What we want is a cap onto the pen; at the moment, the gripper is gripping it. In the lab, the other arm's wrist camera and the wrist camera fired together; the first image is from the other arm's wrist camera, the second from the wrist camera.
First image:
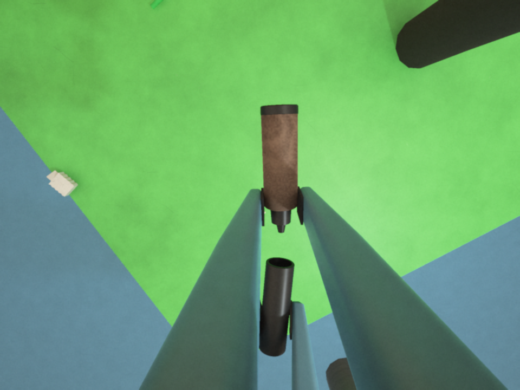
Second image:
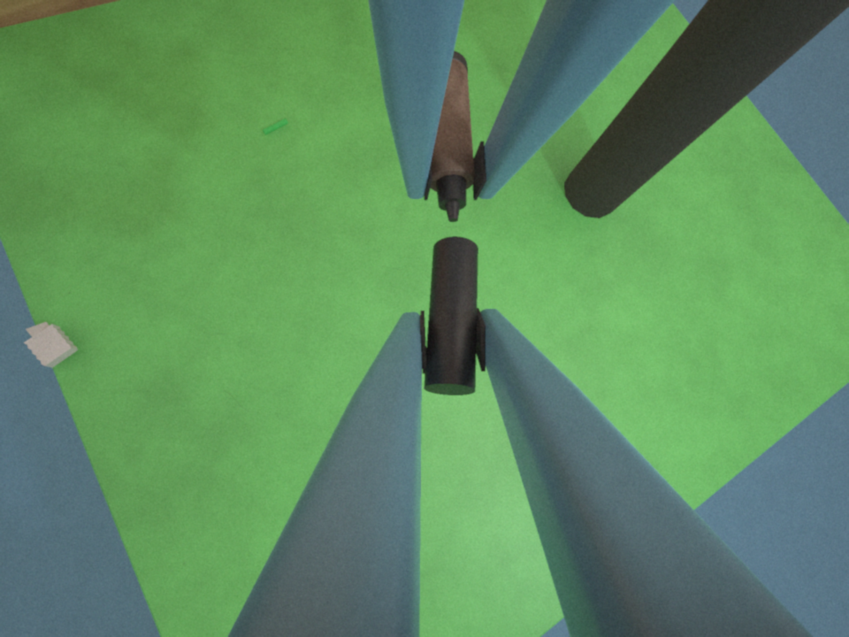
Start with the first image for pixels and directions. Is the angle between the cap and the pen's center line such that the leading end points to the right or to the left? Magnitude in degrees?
Right, 6°

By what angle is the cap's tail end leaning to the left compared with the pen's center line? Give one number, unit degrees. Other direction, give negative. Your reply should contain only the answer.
6

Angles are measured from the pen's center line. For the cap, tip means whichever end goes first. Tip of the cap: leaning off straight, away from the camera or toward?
Away

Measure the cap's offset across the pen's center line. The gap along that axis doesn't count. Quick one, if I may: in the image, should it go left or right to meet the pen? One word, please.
right

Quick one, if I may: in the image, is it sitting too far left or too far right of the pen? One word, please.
left

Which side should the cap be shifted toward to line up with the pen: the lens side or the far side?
the far side

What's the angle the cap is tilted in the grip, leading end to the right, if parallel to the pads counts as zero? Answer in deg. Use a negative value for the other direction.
6

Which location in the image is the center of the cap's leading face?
(280, 262)

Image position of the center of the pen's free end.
(281, 231)

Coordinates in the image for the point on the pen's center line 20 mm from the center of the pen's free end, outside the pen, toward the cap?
(281, 259)

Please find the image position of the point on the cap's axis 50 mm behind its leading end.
(273, 335)

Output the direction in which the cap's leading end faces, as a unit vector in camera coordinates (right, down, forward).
[0.08, -0.99, -0.12]

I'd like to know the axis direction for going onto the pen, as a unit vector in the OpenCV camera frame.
[-0.04, -0.96, -0.29]

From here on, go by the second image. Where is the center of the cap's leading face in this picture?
(455, 248)

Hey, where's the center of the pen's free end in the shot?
(453, 220)

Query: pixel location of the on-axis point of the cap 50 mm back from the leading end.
(450, 369)

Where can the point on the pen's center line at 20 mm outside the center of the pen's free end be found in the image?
(455, 264)

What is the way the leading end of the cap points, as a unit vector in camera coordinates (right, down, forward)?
[0.07, -0.92, 0.37]

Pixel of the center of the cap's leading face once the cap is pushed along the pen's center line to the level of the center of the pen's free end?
(453, 210)

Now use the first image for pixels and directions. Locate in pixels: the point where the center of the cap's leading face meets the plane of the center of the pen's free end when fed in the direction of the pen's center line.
(279, 238)
